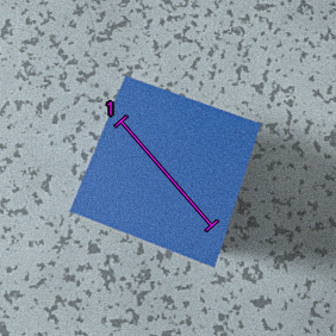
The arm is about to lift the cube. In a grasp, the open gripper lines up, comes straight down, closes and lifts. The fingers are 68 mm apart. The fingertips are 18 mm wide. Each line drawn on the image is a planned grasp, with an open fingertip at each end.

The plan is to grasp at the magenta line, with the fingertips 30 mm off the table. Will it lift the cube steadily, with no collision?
No.
